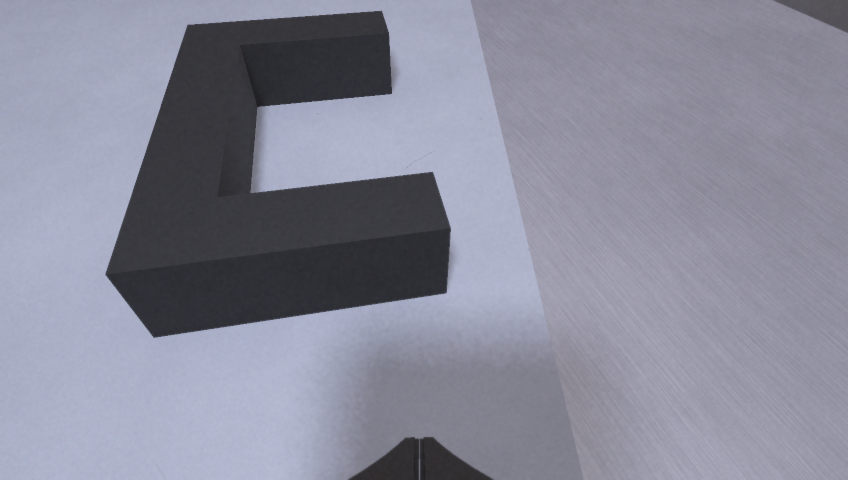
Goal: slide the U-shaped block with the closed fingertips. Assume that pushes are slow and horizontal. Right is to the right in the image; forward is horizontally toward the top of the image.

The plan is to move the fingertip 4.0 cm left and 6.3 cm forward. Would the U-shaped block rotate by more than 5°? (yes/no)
no
